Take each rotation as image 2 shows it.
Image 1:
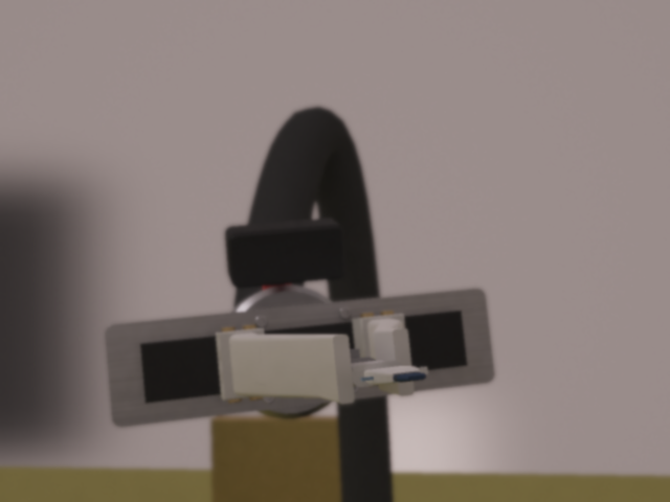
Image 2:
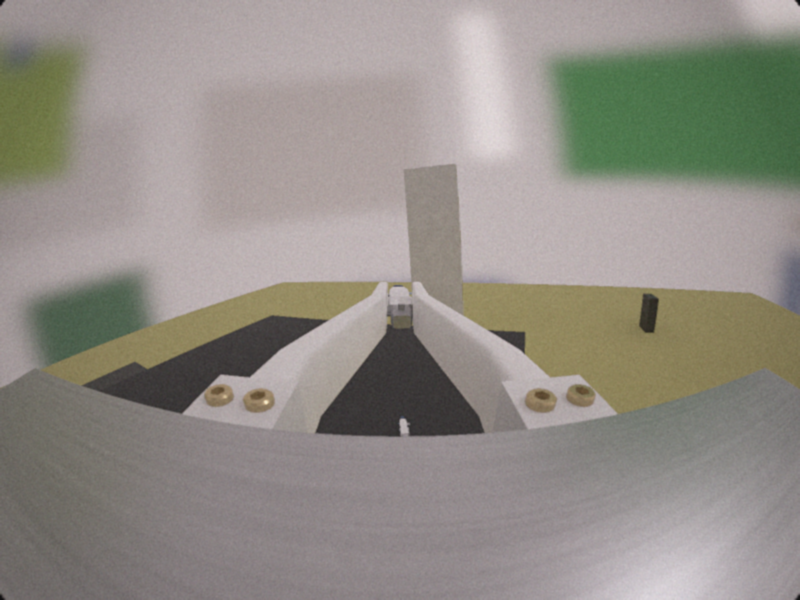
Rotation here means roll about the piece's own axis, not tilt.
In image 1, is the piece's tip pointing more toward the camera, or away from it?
toward
